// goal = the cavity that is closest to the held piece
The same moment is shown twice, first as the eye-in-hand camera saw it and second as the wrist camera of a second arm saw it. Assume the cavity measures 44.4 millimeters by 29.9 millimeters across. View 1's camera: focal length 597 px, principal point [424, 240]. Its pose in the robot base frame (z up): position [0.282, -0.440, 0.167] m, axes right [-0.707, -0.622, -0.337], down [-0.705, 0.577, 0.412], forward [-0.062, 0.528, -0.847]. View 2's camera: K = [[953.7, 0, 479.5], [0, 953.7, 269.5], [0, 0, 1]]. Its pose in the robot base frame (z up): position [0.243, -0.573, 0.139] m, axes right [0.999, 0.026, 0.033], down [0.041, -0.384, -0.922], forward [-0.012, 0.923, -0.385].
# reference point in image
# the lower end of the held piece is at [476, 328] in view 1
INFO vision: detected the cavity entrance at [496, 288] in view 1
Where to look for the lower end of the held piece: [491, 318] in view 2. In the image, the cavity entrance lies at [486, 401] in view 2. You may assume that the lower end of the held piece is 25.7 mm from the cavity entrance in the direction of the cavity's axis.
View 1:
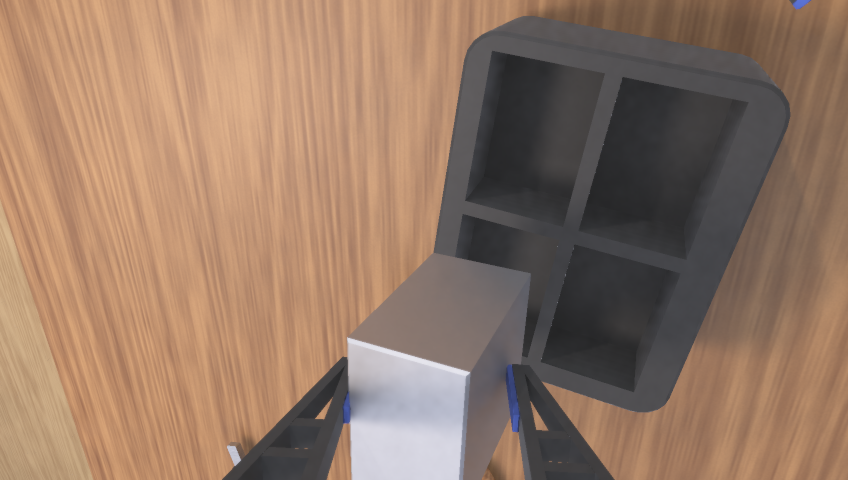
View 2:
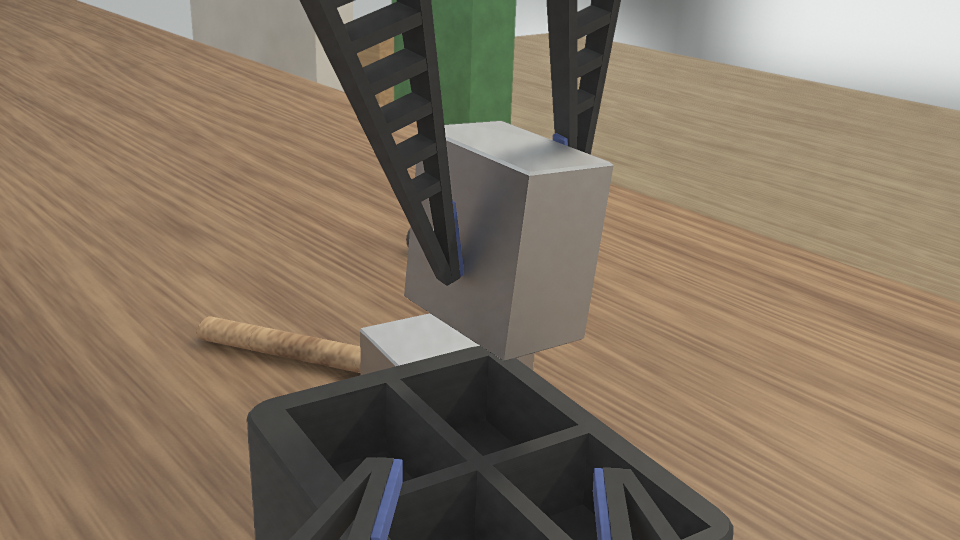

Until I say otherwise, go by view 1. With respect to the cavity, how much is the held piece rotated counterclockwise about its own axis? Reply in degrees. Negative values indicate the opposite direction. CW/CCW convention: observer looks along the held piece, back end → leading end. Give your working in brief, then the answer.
Across its leading end, its midline runs from [433, 317] to [521, 340]
Matched to the cavity, that would run from [434, 313] to [520, 344]
So it's rolled about 7° counterclockwise
So: 7
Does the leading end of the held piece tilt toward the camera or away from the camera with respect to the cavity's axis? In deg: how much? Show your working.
Leading end at [476, 328]
30 mm back along its center line: [434, 390]
If it were straight, that would be at [443, 396]
The difference has a component of 1.2 px toward the camera
At about 3.14 px/mm, that's 1.2 / 3.14 = 0.4 mm
Its back end leans asin(0.4 / 30) = 1° that way, so its leading end points away from the camera
So: 1 deg away
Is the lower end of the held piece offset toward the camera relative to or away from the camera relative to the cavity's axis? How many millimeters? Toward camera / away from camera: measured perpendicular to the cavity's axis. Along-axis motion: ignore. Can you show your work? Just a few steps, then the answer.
View 1: leading end at [476, 328], cavity at [496, 288]
View 2: leading end at [491, 318], cavity at [486, 401]
Let g be the gap along the axis, d the offset away from view 1's camera, and s the offset to the right in view 1
s ≈ 0.0 mm
In view 1 it looks 12.5 mm out along the axis: 0.53 g + 0.85 d = 12.5
In view 2 it looks 21.4 mm out along the axis: 0.86 g + 0.47 d - 0.19 s = 21.4
Solving: g = 25.6 mm, d = -1.2 mm
So: 1.2 mm toward
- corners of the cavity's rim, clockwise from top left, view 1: [462, 213], [559, 240], [527, 357], [441, 329]
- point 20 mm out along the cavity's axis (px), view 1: [480, 321]
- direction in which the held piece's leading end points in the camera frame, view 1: [0.40, -0.37, 0.84]
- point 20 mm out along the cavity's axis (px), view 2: [488, 335]
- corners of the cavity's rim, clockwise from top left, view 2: [399, 379], [488, 355], [578, 424], [482, 456]
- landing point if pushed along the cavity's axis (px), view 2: [488, 403]
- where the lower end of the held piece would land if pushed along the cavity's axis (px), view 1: [497, 284]
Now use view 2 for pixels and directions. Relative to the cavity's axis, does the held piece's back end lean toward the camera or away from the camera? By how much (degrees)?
1 deg away
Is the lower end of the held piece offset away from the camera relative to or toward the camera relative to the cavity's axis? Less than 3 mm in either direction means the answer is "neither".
neither
